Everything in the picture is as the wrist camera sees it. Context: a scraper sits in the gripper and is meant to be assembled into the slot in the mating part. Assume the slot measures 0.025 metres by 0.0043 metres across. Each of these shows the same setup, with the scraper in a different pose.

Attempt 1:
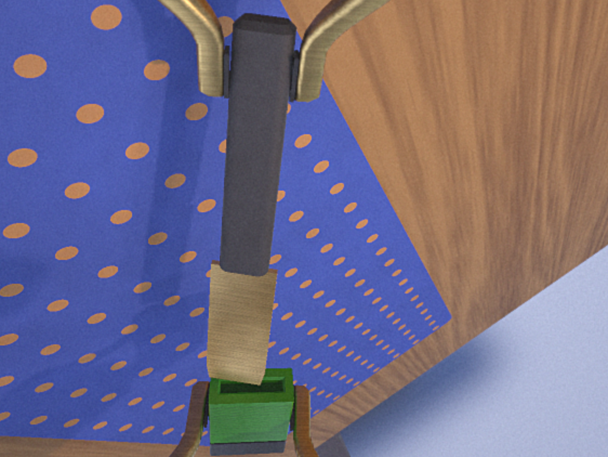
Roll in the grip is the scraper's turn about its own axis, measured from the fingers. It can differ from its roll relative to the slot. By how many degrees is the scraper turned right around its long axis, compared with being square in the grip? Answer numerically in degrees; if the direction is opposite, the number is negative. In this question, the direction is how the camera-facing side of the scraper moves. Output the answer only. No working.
-8

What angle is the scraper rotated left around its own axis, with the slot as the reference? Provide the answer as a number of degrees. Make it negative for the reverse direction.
+9

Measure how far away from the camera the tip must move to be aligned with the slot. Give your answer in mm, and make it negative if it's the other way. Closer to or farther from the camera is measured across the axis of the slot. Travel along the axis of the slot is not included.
+0.1

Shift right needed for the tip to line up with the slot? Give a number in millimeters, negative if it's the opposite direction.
+6.8

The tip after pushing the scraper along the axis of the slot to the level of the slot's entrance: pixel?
[234, 385]

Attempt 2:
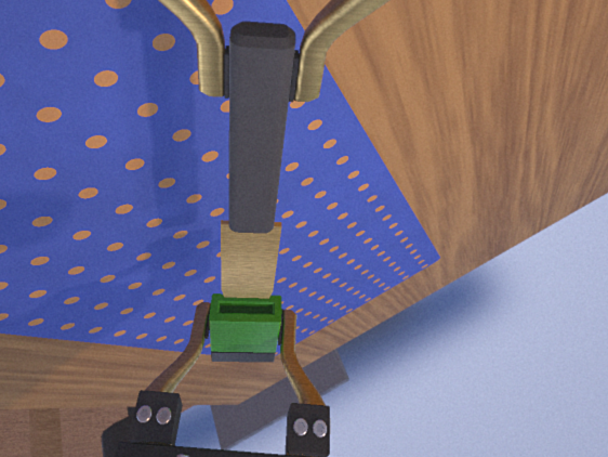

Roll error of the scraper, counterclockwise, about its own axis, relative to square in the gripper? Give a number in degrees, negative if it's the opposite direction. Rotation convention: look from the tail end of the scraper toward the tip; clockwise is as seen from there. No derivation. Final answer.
0

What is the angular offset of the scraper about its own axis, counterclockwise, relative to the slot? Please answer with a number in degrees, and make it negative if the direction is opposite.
0

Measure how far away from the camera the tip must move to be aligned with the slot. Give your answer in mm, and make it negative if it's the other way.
0.0

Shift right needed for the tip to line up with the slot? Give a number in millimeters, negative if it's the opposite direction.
0.0

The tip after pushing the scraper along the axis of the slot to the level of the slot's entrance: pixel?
[246, 307]

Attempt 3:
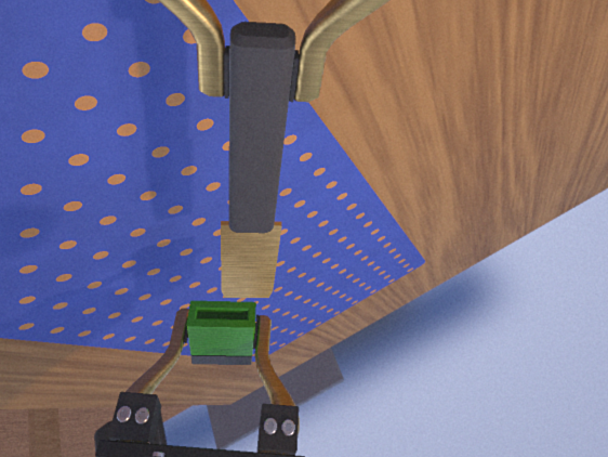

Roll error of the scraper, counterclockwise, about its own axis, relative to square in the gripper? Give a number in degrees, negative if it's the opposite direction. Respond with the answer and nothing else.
+2

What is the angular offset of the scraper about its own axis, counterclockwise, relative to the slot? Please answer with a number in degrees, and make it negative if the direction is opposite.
+2

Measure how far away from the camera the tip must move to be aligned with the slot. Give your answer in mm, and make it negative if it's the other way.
+4.9

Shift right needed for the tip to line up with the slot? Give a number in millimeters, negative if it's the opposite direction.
-11.4

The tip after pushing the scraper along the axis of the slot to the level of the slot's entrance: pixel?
[245, 323]

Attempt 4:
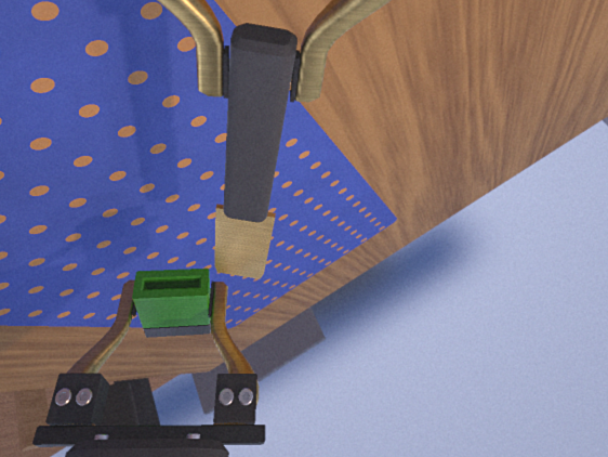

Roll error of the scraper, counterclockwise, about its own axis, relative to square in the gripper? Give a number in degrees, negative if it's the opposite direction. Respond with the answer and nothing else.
-7

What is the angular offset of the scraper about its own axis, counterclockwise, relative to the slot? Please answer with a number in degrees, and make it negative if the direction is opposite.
-11

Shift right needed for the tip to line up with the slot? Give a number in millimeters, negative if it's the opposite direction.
-30.4

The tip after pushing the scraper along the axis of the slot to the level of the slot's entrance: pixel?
[238, 276]

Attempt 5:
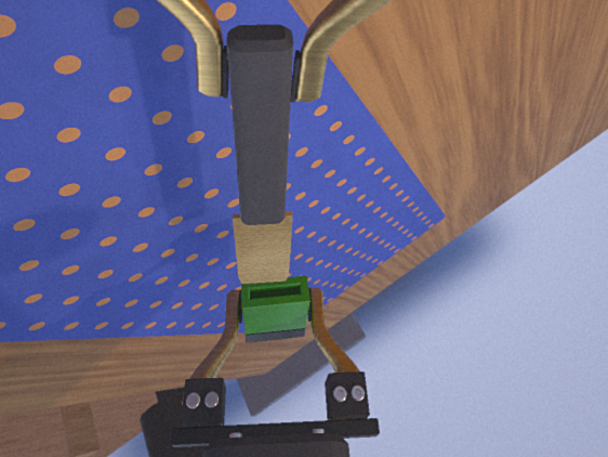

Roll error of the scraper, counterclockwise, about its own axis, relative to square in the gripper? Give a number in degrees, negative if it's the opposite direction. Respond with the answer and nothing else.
+4

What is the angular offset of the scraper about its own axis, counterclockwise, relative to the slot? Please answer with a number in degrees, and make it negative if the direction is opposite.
-2

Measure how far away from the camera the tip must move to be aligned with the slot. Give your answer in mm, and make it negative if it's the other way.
+2.1

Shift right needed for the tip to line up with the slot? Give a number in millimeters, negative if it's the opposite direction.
+5.4

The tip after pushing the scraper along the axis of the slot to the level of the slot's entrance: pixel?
[264, 295]

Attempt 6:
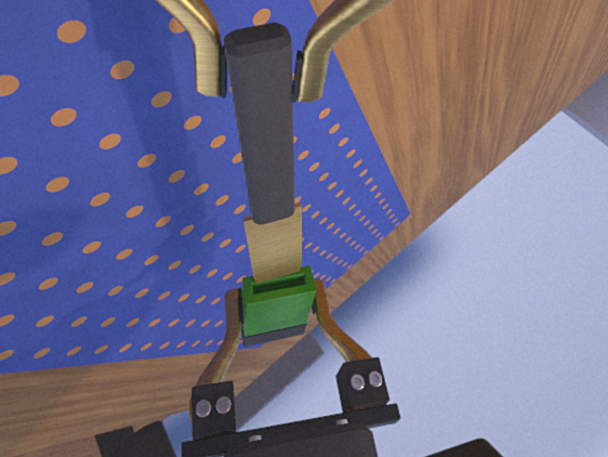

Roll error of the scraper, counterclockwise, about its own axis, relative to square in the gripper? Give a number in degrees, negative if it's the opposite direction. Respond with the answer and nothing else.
+16

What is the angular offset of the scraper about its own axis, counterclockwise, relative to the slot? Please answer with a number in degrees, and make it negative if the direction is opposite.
+3

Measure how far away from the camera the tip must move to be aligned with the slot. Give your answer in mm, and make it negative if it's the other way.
-2.3

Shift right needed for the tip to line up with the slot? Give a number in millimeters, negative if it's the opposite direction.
+1.0

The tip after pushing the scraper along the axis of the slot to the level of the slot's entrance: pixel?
[277, 278]

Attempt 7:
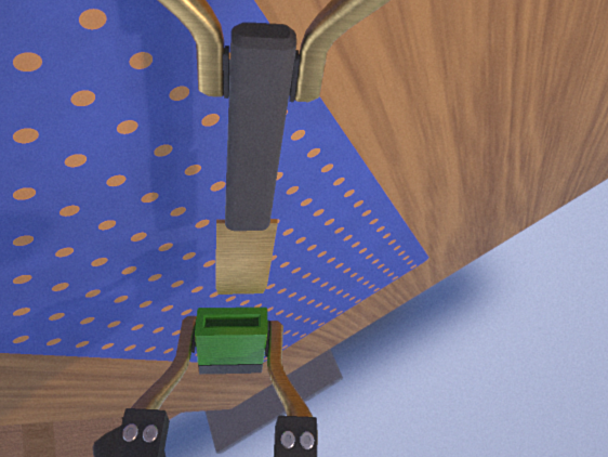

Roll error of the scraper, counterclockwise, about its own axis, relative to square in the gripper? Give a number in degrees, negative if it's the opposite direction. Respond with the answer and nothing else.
+3

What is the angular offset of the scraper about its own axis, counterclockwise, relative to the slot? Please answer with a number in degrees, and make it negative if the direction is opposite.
+2

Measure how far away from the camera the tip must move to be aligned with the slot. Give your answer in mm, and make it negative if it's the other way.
-5.5

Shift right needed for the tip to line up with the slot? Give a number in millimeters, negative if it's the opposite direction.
-3.6

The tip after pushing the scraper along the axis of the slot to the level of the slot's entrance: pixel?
[240, 308]
